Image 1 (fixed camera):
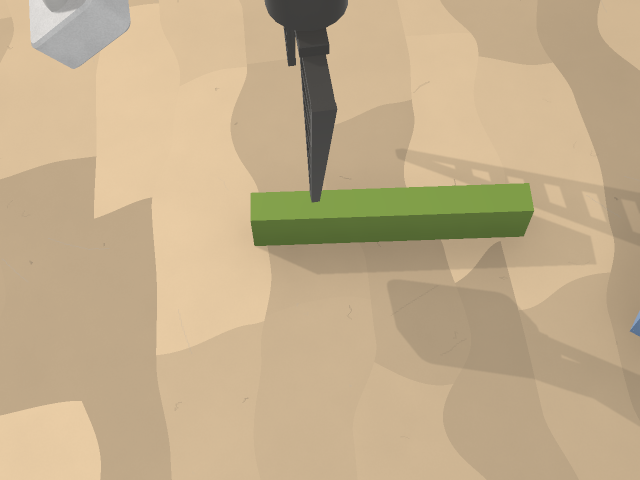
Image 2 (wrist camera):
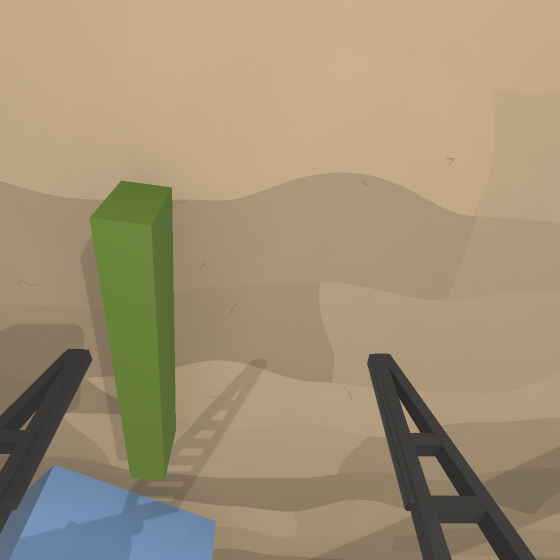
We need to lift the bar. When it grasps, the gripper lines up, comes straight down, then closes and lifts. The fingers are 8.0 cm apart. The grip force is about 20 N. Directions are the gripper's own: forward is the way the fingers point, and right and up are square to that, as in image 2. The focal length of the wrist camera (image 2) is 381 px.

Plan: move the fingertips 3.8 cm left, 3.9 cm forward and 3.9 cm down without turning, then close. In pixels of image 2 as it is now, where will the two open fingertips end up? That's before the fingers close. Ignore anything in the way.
[58, 346] and [246, 349]

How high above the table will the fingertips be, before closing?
0.8 cm

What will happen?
It's held firmly, and lifts cleanly.
